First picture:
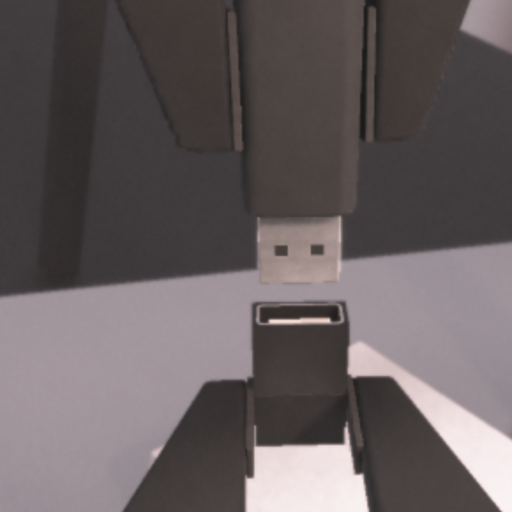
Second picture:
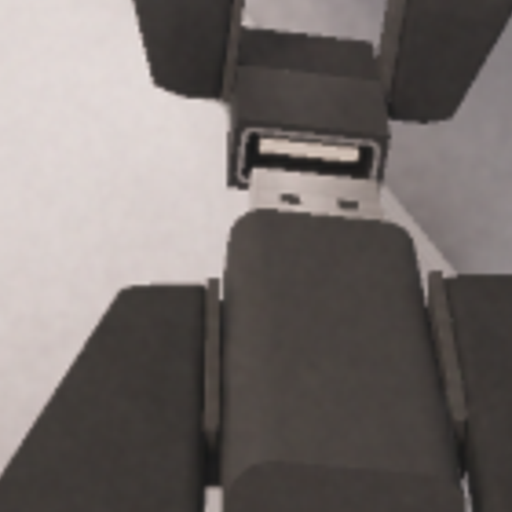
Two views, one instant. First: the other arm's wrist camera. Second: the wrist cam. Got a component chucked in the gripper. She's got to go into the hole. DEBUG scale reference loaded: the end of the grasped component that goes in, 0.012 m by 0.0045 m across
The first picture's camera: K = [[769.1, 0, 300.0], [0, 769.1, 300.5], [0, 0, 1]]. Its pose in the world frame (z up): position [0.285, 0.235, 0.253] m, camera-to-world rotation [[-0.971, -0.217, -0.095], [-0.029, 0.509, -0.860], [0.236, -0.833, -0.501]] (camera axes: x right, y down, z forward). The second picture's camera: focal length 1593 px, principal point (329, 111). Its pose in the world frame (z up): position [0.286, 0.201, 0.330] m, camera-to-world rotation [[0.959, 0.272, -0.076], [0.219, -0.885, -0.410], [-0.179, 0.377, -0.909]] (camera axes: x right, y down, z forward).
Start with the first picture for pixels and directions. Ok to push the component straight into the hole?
Yes. It's lined up and straight, so push it straight in.
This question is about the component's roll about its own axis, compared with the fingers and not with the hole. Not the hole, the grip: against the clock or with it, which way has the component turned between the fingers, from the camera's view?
with
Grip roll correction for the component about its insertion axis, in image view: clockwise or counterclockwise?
counterclockwise
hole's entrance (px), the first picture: (299, 314)
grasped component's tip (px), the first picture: (298, 276)
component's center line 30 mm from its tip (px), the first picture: (298, 79)
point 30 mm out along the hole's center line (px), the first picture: (300, 128)
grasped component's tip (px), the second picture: (312, 194)
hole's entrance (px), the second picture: (308, 162)
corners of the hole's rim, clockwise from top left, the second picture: (247, 131), (376, 145), (368, 192), (240, 178)
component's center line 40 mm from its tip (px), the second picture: (337, 458)
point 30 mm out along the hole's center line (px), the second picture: (322, 330)
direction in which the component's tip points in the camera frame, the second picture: [-0.05, -0.42, 0.90]
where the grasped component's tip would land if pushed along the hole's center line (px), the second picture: (309, 161)
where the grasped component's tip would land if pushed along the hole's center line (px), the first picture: (298, 314)
